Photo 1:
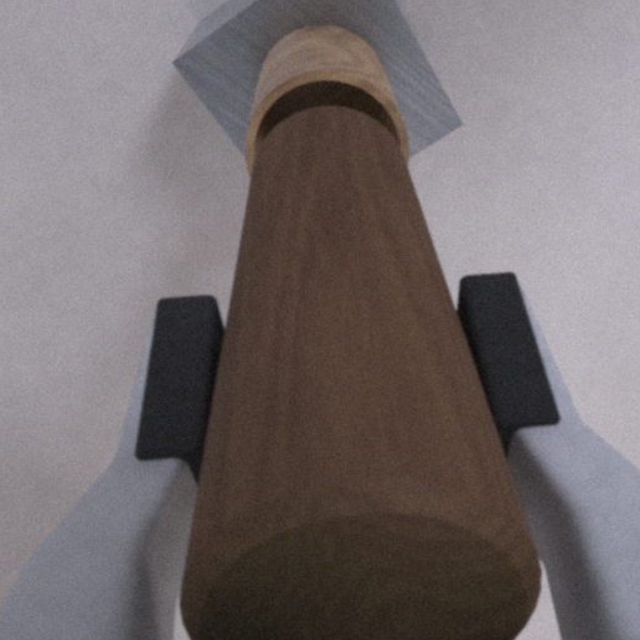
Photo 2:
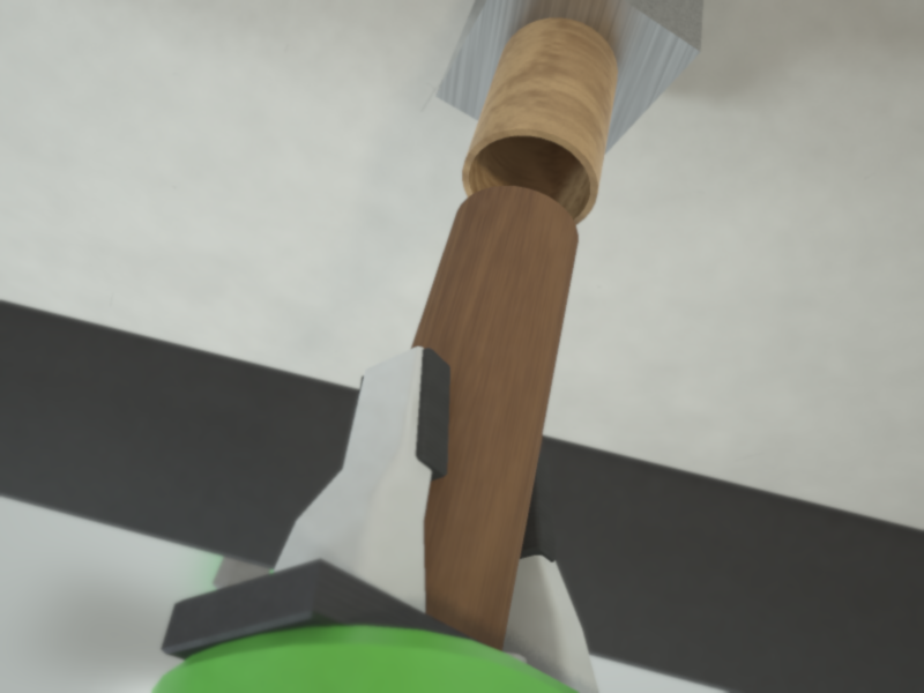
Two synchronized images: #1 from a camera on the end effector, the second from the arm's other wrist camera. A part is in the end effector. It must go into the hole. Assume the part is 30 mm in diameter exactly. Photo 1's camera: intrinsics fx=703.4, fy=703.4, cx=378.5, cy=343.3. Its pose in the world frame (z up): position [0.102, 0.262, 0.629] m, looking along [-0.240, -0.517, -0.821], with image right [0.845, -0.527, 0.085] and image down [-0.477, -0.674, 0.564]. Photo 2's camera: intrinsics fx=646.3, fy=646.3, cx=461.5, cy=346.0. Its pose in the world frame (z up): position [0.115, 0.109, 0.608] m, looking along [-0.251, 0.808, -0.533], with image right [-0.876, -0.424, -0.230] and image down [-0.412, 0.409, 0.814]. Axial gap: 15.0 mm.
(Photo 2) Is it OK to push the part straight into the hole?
Yes. It's lined up and straight, so slide it straight in.
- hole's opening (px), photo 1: [328, 156]
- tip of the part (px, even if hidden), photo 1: [330, 181]
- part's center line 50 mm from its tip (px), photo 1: [341, 320]
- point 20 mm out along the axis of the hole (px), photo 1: [330, 192]
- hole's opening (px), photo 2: [528, 186]
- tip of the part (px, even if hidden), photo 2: [516, 228]
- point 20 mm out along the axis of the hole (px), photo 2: [513, 244]
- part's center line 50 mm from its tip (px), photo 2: [470, 408]
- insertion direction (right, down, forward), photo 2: [0.23, -0.81, 0.53]
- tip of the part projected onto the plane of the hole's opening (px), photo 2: [527, 186]
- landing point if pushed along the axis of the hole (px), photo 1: [328, 155]
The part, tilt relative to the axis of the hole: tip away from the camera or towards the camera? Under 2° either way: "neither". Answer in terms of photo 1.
neither
